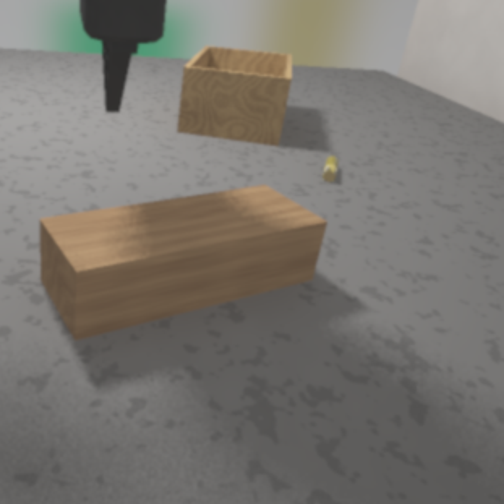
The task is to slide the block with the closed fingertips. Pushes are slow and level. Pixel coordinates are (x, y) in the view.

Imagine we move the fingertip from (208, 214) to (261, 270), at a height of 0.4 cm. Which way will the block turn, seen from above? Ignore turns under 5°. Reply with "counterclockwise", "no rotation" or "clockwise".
clockwise
